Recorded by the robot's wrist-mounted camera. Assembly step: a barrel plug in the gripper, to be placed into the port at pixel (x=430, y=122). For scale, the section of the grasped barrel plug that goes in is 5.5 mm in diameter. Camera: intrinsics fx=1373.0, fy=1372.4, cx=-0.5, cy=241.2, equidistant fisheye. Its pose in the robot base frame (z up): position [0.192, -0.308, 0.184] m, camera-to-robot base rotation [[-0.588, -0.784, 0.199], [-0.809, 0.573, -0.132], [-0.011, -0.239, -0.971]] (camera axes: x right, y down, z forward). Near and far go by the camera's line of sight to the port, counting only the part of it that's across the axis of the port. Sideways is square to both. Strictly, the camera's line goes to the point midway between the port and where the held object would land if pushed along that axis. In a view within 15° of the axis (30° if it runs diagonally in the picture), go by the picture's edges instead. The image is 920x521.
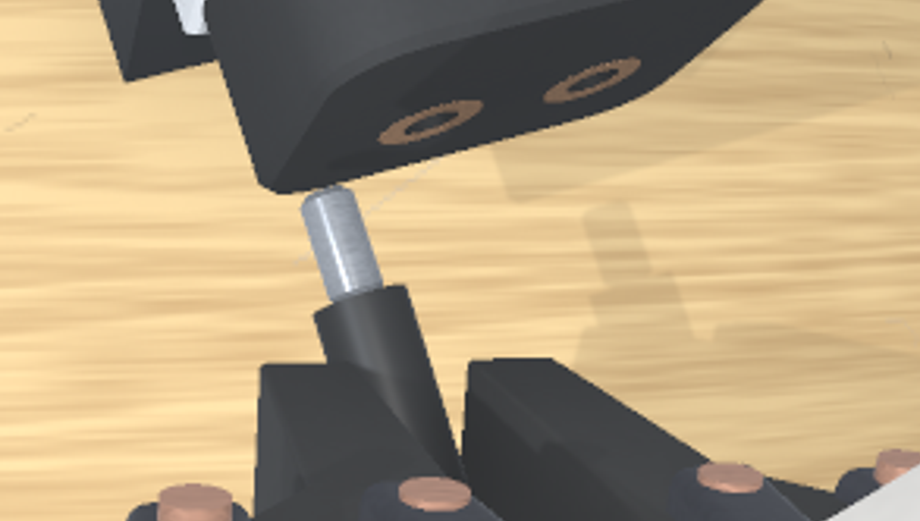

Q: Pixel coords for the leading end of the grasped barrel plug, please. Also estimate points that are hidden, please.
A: (324, 192)
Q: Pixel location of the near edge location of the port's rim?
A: (429, 115)
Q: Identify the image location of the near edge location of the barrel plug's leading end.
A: (321, 189)
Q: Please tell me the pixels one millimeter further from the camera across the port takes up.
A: 2.3
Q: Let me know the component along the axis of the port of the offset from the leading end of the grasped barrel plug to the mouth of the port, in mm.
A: 3.3
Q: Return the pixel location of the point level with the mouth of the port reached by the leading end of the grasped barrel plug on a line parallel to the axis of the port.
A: (313, 161)
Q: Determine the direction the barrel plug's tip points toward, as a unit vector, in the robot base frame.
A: [0.93, -0.36, -0.01]
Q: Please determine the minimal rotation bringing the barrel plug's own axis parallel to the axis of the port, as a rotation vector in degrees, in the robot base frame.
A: [0, 0, 0]
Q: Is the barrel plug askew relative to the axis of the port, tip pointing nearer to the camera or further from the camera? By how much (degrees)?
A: 0 deg
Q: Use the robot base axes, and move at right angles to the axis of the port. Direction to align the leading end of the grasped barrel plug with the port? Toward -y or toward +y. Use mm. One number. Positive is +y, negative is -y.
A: -10.9
